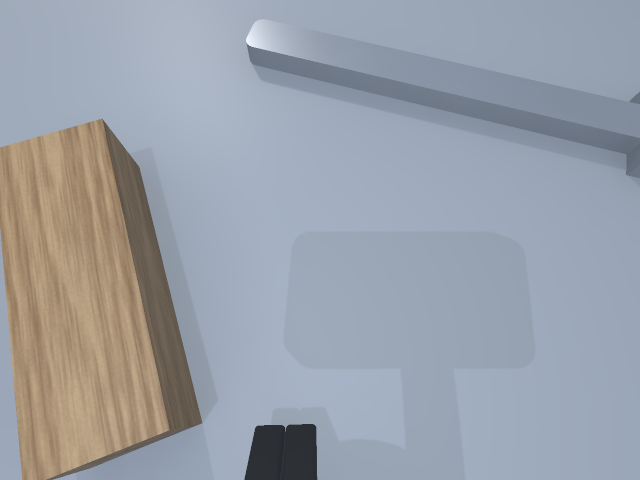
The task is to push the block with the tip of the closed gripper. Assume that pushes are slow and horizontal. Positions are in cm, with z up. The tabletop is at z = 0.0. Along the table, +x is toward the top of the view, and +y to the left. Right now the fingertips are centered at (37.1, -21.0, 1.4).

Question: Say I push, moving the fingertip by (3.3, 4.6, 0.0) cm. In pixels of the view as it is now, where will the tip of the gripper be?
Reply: (140, 319)

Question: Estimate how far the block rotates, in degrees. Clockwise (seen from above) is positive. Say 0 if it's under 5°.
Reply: 19
